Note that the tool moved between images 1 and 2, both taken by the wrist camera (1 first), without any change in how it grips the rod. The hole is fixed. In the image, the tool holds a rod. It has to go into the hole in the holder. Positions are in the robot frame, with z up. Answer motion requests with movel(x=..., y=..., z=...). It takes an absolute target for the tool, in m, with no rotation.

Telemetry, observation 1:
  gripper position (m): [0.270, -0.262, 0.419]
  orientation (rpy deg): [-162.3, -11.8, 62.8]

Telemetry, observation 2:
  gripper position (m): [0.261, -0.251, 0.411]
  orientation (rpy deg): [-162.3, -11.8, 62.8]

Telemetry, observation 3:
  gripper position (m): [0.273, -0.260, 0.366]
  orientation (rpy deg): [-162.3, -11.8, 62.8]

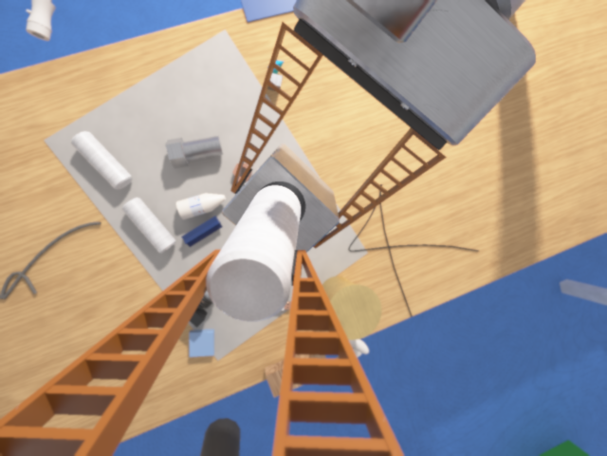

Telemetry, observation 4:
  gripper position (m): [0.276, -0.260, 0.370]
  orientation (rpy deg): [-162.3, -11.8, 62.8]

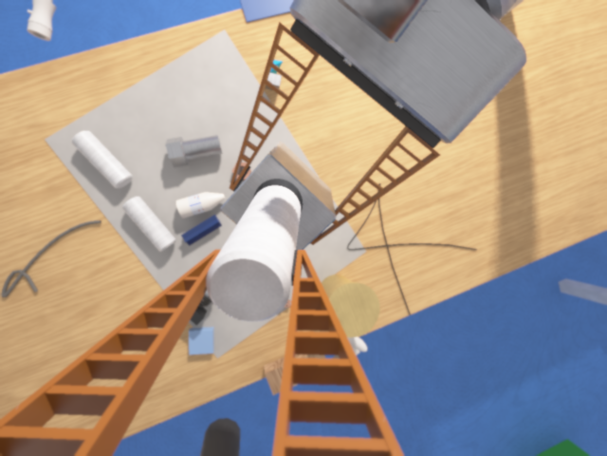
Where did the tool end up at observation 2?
[0.261, -0.251, 0.411]

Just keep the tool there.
movel(x=0.276, y=-0.260, z=0.370)

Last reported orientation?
[-162.3, -11.8, 62.8]
